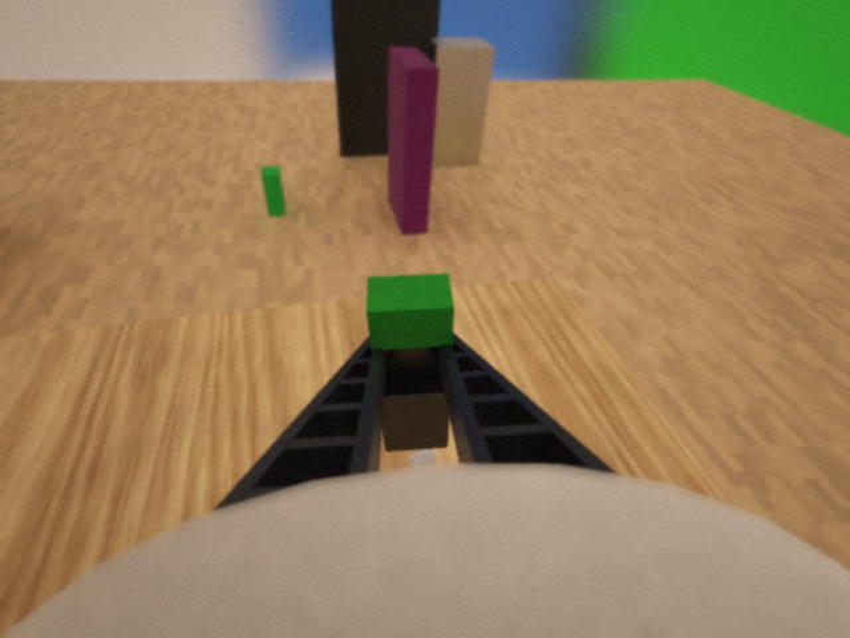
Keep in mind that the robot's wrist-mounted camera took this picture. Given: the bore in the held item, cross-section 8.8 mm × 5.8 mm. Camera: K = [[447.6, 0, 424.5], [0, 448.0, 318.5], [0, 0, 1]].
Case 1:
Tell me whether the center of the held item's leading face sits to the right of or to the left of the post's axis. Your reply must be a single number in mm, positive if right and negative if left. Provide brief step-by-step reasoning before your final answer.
Leading end at [415, 426], post at [423, 456]
Gap along the axis ≈ 17.6 mm
Pushed straight on, it lands at [416, 455]
Its miss has a component of 6.7 px left
Scale that way ≈ 2.91 px/mm
Offset = 6.7 / 2.91 = 2.3 mm
Answer: -2.3

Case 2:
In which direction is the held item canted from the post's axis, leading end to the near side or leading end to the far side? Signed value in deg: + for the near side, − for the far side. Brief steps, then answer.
If it were straight, the held item would be seen about 33° from end-on
It's seen about 33° from end-on
Its tail end leans 33 - 33 = 0°
Answer: 0

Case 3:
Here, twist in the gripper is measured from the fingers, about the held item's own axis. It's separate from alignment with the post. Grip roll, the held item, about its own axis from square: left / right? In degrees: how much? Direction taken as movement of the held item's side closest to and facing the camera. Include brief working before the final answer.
Across its leading end, its midline runs from [384, 428] to [446, 424]
Square in the fingers, that would run from [384, 428] to [446, 424]
So it's rolled about 0°
Answer: 0 deg

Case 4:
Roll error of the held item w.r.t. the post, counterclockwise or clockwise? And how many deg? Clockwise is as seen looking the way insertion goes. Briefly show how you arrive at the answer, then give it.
Across its leading end, its midline runs from [384, 428] to [446, 424]
Matched to the post, that would run from [386, 438] to [443, 415]
So it's rolled about 21° clockwise
Answer: 21 deg clockwise
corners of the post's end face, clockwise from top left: [409, 455], [430, 446], [437, 458], [415, 467]
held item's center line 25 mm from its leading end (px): [413, 376]
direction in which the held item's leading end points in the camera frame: [0.01, 0.73, 0.69]
